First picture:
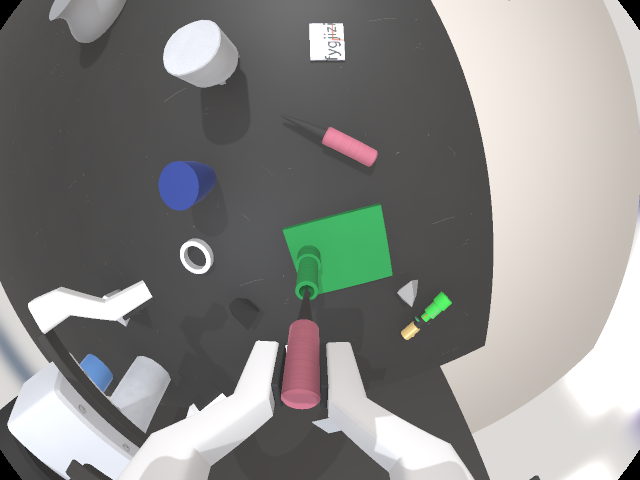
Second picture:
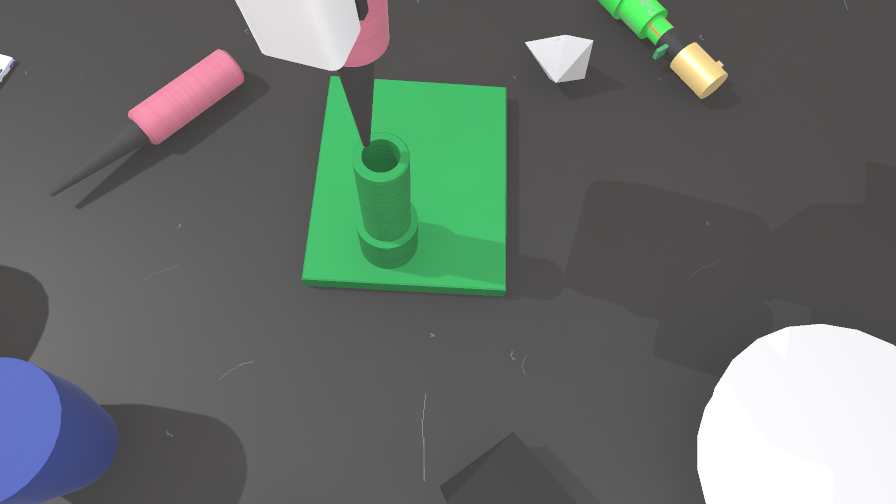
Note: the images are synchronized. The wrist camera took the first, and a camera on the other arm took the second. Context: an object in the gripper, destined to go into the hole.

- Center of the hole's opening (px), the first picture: [306, 291]
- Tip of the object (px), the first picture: [306, 289]
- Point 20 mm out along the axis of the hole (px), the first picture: [305, 313]
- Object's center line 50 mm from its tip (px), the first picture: [302, 359]
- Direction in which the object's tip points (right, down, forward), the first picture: [-0.01, -0.35, 0.94]
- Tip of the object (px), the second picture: [366, 143]
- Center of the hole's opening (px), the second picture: [380, 155]
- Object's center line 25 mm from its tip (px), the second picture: [356, 69]
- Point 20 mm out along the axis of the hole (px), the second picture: [375, 101]
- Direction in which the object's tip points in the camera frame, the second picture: [-0.05, 0.39, 0.92]
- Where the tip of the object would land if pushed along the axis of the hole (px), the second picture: [367, 150]
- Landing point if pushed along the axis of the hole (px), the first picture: [306, 286]
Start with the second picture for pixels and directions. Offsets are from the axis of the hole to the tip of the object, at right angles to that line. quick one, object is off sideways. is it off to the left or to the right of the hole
to the left
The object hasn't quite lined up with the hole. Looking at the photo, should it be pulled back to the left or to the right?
It should be pulled back to the right.
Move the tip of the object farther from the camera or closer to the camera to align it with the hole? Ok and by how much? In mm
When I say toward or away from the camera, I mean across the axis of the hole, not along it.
Closer, 1.7 mm
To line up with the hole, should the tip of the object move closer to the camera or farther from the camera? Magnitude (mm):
Closer, 1.7 mm
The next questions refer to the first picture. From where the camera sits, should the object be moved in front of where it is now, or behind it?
behind
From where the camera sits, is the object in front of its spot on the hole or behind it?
in front
